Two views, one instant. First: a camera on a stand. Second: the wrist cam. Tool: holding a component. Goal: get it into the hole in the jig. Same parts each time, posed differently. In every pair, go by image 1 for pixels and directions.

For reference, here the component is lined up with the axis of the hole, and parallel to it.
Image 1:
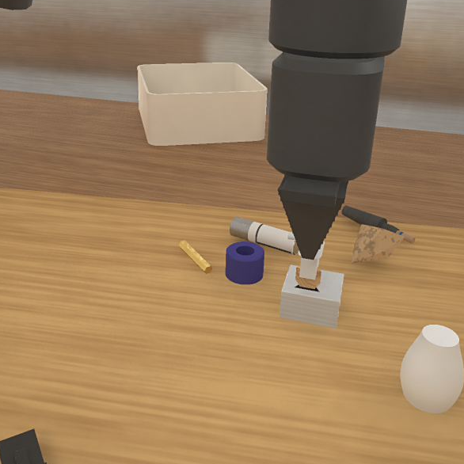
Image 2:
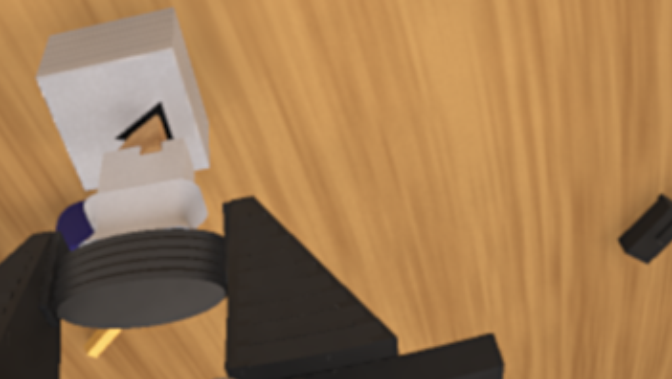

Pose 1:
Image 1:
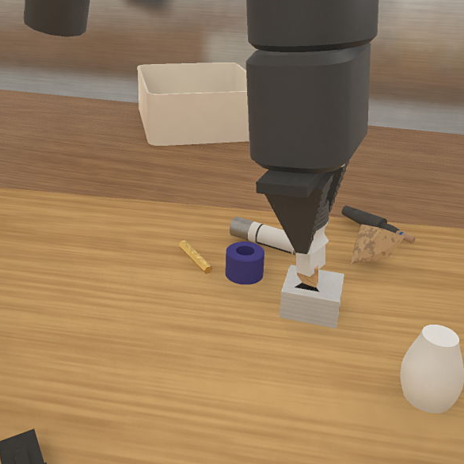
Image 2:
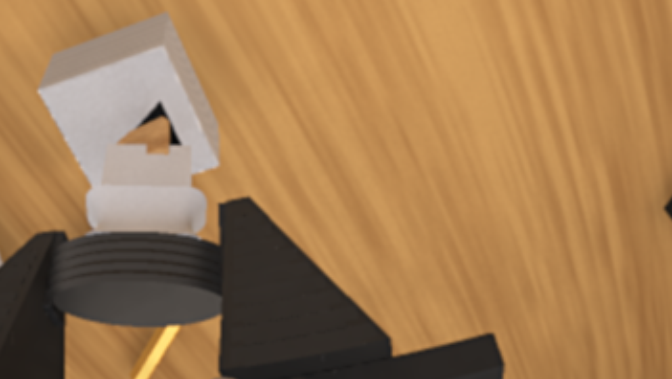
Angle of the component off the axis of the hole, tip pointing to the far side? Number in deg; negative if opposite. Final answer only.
-1

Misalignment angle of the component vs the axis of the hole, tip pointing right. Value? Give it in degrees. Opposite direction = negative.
5
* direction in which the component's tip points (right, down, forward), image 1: [0.07, 0.93, 0.36]

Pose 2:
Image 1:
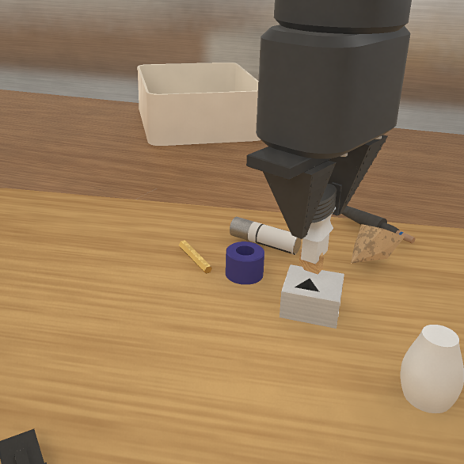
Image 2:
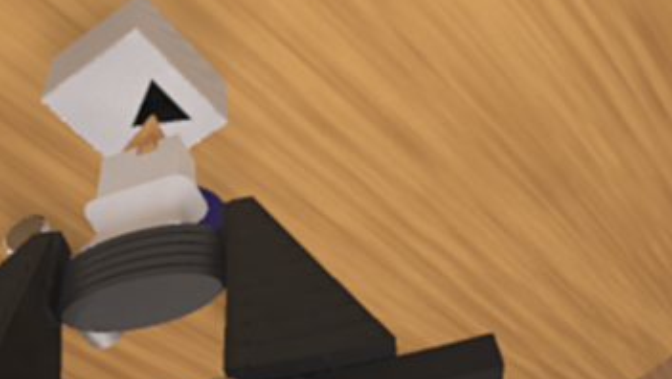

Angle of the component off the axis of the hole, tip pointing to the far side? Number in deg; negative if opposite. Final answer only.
0

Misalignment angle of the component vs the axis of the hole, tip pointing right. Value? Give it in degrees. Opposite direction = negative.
0
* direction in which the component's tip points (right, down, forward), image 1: [-0.01, 0.92, 0.40]
